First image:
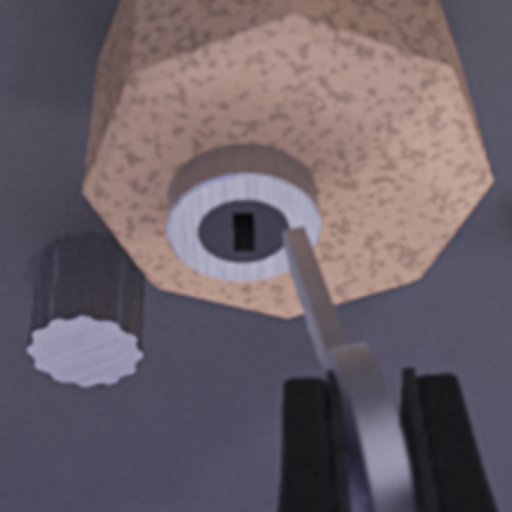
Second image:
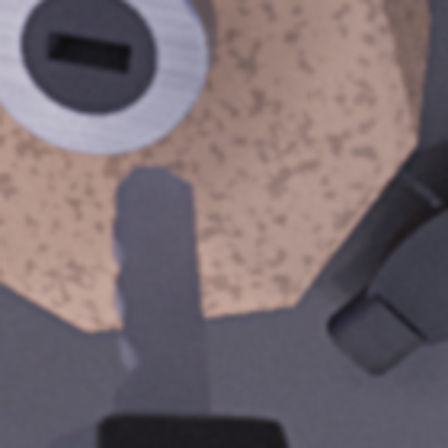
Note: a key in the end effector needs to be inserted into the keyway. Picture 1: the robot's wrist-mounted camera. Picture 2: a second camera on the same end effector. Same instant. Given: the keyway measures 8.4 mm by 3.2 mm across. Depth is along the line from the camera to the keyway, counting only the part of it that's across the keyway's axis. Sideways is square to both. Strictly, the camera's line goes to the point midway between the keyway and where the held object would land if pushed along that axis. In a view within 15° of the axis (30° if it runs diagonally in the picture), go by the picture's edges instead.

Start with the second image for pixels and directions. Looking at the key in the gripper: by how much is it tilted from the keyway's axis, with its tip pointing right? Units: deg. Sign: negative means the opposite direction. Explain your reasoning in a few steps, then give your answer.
Tip at [148, 177]
20 mm back along its center line: [155, 325]
If it were straight, that would be at [99, 294]
The difference has a component of 65.7 px right
At about 12.07 px/mm, that's 65.7 / 12.07 = 5.4 mm
Its back end leans asin(5.4 / 20) = 16° that way, so its tip points left
Final answer: -16
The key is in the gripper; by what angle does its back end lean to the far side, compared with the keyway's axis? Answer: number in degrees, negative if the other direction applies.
3
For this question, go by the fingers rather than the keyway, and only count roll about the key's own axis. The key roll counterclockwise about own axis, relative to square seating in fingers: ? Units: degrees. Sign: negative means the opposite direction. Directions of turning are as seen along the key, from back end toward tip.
6
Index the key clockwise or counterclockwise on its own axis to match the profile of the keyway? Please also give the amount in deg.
Clockwise, 6°
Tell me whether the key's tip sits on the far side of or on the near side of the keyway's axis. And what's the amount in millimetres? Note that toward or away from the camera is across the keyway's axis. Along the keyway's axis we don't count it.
Far side, 3.6 mm
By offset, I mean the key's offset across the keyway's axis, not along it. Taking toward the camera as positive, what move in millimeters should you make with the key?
3.6 mm
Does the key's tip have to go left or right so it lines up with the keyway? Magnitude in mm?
Left, 10.4 mm
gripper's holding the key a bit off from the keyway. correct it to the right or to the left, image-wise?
to the left
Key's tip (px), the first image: [293, 240]
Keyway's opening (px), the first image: [243, 232]
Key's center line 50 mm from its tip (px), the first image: [384, 503]
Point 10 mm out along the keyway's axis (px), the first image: [245, 282]
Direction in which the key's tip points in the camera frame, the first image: [-0.16, -0.57, 0.81]
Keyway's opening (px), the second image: [88, 52]
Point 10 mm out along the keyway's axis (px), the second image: [62, 96]
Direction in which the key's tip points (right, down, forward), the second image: [0.04, -0.68, 0.73]
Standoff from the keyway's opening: 10.2 mm
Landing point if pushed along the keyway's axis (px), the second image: [169, 128]
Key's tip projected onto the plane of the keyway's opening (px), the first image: [289, 188]
